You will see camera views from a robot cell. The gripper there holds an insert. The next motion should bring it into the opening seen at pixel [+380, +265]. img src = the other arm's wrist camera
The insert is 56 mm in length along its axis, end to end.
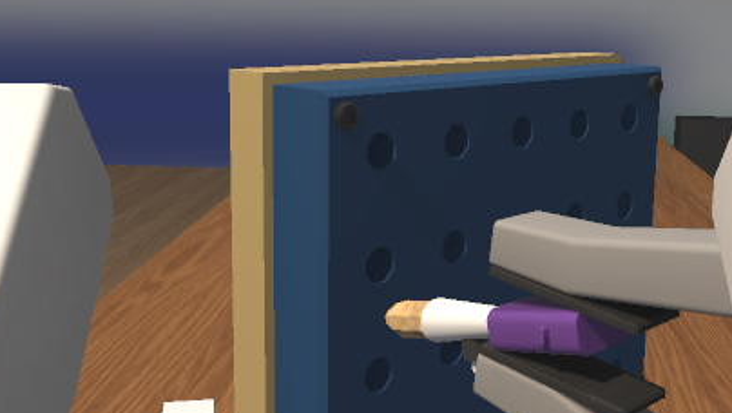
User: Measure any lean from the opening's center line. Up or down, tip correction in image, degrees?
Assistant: Up 12°

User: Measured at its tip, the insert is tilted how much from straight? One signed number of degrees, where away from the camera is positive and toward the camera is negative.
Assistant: +5°

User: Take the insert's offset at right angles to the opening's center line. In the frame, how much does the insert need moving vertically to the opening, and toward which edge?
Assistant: 10 mm, toward the top edge

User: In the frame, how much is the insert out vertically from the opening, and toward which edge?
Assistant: 10 mm, toward the bottom edge

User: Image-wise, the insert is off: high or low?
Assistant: Low
